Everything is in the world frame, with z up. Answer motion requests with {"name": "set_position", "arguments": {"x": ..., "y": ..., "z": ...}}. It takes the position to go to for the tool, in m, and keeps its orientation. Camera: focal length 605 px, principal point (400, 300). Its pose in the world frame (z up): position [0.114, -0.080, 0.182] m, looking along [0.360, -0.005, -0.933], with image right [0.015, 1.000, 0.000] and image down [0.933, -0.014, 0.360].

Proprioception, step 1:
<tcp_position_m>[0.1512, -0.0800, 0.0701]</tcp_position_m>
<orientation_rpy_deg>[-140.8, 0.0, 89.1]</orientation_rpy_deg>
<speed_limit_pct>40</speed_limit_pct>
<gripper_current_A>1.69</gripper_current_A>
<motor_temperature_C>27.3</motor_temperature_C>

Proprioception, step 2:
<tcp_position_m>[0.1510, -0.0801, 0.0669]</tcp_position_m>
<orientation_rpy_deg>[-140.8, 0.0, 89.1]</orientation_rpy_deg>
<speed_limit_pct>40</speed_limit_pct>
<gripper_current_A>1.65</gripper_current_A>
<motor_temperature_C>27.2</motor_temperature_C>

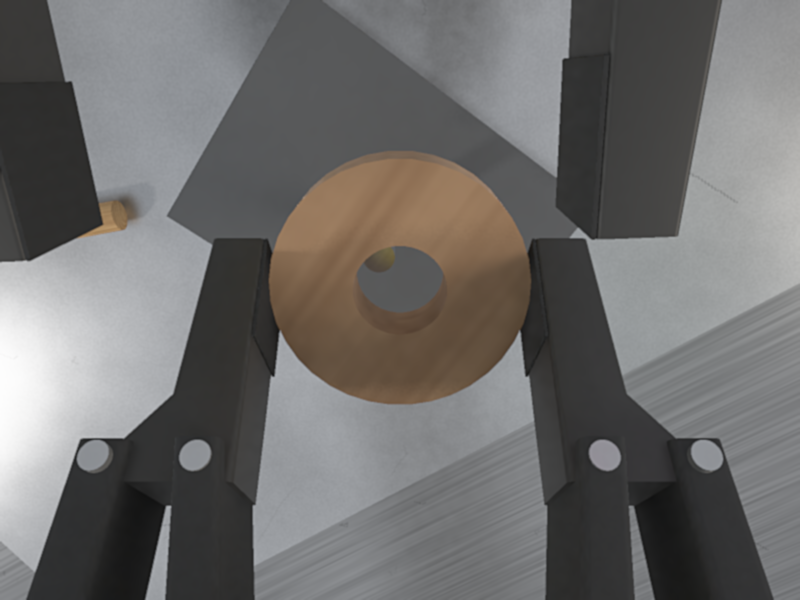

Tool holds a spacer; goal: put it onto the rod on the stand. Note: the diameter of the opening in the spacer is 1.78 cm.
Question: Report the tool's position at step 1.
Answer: [0.1512, -0.0800, 0.0701]

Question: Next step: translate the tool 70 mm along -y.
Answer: {"name": "set_position", "arguments": {"x": 0.1510, "y": -0.1501, "z": 0.0669}}

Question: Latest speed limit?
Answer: 40%
